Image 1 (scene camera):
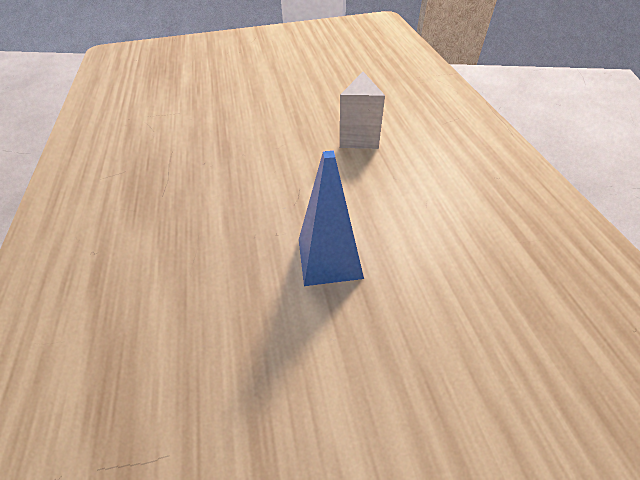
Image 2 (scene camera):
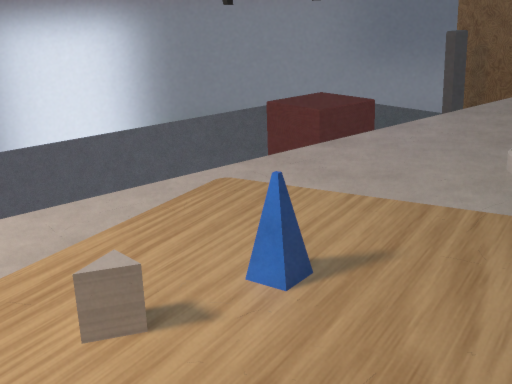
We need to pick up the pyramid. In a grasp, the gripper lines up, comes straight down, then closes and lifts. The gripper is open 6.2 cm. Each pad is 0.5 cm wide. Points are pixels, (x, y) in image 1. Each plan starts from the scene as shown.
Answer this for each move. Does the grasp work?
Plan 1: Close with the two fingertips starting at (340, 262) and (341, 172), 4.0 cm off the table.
Yes
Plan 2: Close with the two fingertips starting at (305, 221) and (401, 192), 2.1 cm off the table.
No
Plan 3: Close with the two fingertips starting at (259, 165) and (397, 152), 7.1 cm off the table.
Yes
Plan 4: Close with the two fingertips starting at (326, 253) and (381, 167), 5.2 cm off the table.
No
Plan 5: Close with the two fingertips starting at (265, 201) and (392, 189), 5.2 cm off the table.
Yes
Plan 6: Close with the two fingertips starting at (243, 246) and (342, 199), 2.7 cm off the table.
No
